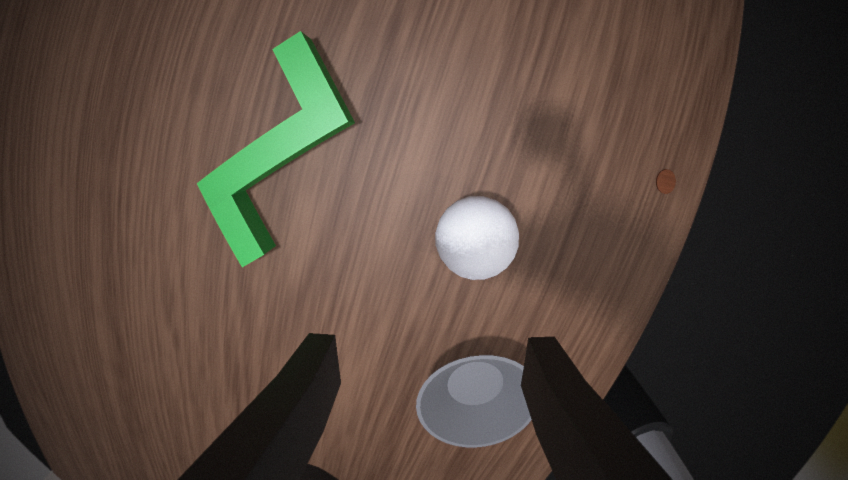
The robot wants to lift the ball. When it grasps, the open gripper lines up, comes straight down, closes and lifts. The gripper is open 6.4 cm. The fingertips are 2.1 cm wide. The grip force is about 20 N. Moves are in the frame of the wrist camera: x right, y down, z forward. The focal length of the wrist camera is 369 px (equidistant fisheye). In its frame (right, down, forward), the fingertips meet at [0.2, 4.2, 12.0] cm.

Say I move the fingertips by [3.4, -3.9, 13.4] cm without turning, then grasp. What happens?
It's held firmly, and lifts cleanly.

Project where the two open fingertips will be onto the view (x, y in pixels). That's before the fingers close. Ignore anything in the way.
[430, 243] and [521, 244]

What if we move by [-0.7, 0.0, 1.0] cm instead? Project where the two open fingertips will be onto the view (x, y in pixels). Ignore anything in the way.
[326, 351] and [499, 355]

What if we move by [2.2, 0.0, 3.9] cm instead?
[407, 333] and [548, 332]

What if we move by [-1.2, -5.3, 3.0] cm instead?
[324, 212] and [479, 214]

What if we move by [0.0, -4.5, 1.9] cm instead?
[346, 229] and [513, 231]

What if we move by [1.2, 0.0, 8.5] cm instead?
[393, 313] and [505, 314]

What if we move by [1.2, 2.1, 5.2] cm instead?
[387, 366] and [517, 367]

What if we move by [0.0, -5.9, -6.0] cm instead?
[260, 144] and [614, 148]

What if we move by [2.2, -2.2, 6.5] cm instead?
[409, 278] and [533, 278]
